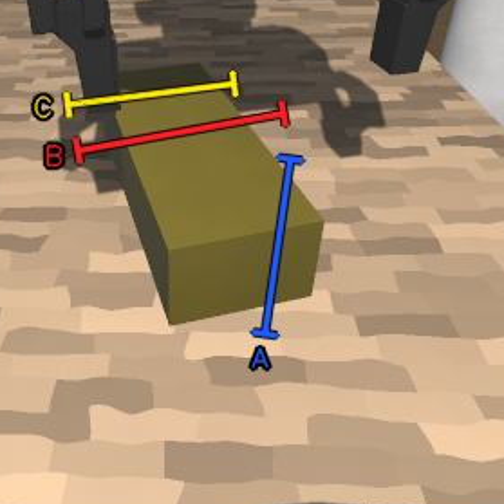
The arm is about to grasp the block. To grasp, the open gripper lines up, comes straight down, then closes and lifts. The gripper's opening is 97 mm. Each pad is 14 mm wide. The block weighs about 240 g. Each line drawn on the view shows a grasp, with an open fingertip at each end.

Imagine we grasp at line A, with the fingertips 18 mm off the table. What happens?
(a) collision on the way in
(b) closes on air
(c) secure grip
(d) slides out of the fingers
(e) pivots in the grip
d
